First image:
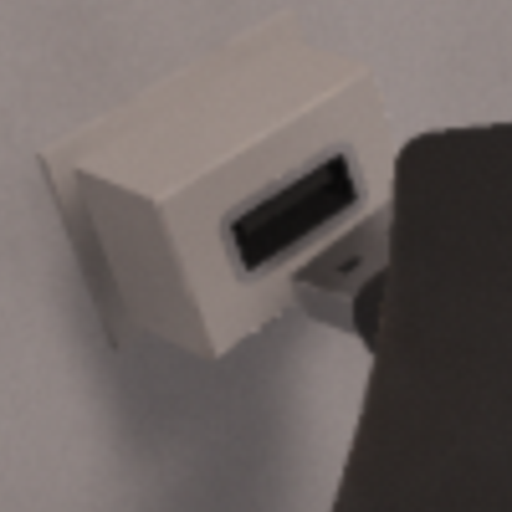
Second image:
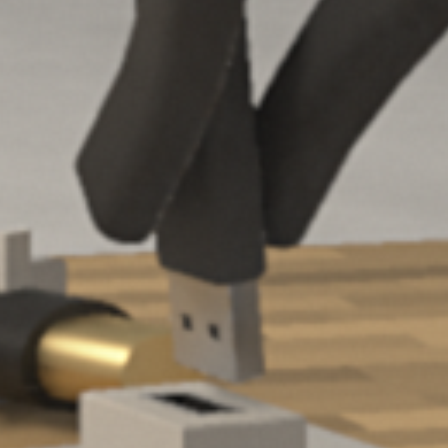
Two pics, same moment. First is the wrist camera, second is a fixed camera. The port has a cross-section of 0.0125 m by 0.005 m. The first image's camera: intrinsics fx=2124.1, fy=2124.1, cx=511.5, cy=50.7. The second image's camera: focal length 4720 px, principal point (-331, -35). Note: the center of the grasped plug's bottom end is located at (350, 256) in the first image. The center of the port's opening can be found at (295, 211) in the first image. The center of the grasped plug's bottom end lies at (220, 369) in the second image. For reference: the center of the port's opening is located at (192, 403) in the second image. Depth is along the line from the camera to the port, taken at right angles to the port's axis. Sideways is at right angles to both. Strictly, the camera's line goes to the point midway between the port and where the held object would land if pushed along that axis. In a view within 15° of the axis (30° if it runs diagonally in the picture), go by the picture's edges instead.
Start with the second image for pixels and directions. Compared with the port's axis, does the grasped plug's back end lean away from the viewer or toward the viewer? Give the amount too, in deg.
Toward, 8°
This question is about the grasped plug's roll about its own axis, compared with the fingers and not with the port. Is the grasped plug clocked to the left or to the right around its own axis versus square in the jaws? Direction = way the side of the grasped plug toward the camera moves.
Right
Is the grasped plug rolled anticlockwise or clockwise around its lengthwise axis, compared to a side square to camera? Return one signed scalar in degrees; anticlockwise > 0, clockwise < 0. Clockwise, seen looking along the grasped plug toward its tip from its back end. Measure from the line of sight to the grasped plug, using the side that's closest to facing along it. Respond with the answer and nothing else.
35
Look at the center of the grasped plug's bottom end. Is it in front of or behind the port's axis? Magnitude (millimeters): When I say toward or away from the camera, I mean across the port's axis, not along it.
Behind, 4.1 mm
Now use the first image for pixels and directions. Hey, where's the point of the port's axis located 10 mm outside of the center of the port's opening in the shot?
(367, 239)
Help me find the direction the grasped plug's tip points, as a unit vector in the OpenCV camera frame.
[-0.57, -0.09, 0.82]
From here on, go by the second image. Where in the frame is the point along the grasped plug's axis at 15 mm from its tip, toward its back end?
(209, 245)
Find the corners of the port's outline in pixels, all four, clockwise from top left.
(146, 396), (183, 392), (239, 411), (200, 414)
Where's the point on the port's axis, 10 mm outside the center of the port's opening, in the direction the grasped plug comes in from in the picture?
(192, 317)
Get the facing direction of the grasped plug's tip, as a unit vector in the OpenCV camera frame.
[0.10, 0.97, 0.22]
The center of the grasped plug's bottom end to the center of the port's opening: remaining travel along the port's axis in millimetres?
3.3 mm
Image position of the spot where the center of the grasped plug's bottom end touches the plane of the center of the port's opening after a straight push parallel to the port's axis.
(220, 397)
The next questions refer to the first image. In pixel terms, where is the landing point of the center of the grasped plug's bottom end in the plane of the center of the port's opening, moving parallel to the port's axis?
(328, 247)
